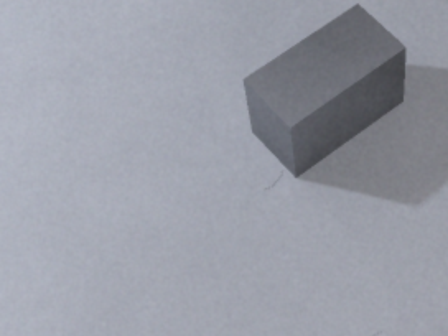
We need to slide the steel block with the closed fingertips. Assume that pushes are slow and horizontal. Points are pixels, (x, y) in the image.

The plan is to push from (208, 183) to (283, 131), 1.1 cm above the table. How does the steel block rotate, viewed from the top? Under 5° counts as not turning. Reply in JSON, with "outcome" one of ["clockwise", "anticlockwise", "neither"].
{"outcome": "neither"}
